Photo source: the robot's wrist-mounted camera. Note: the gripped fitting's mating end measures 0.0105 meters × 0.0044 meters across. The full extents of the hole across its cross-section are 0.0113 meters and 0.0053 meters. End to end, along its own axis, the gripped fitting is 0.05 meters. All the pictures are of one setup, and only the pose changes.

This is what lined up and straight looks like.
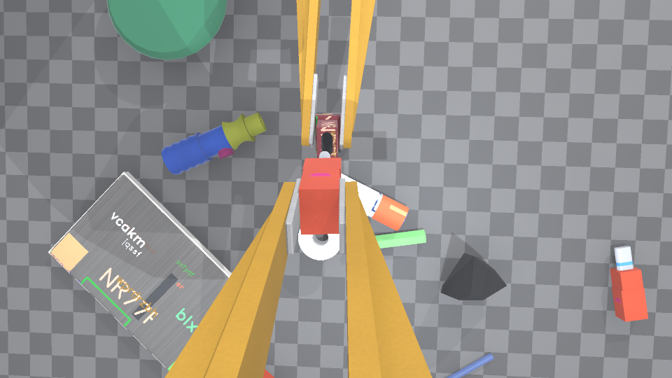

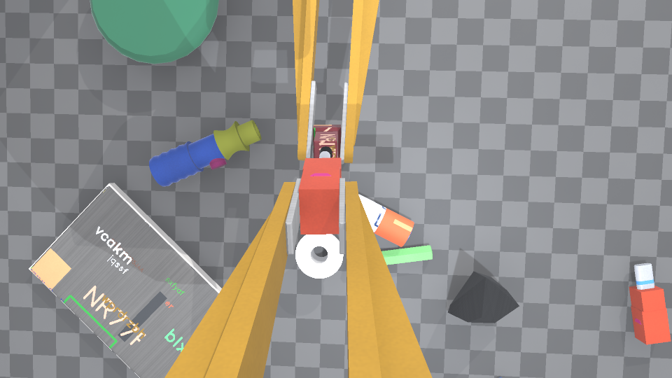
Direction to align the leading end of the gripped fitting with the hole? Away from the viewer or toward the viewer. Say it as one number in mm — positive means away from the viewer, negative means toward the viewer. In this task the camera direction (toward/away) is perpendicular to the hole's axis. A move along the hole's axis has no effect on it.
0.0
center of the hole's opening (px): (326, 159)
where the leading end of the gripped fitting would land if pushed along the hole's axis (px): (325, 159)

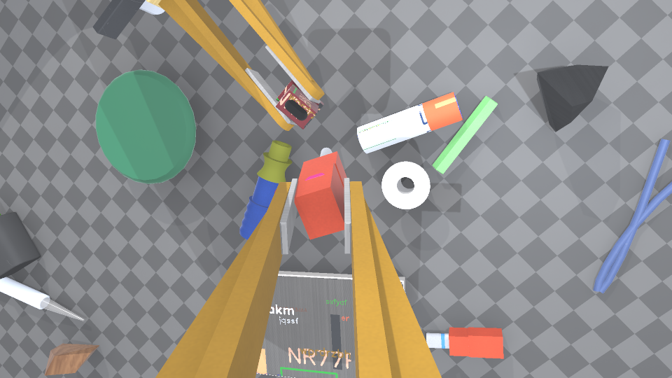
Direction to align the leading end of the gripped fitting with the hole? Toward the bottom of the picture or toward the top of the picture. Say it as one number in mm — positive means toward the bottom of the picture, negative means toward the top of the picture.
-15.8
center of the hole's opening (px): (296, 110)
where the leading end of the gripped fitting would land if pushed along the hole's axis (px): (330, 145)

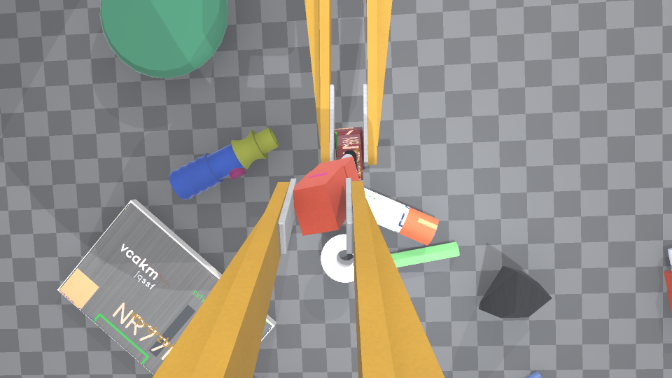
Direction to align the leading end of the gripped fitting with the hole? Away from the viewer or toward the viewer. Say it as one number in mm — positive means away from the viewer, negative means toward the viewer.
-0.1
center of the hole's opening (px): (350, 163)
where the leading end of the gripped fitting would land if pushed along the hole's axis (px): (350, 163)

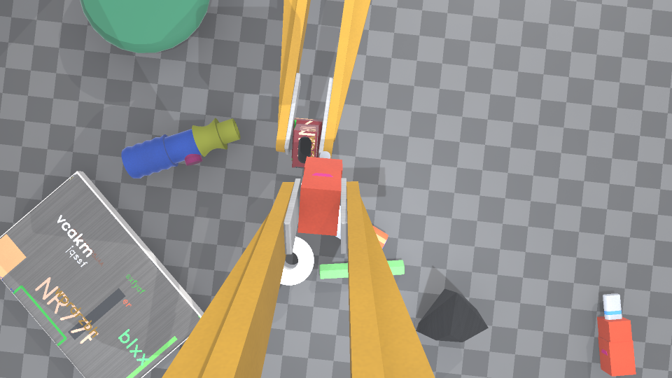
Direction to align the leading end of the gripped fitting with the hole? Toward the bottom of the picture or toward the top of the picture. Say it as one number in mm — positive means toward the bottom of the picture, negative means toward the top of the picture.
-4.9
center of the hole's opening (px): (304, 150)
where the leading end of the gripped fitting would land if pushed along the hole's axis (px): (324, 161)
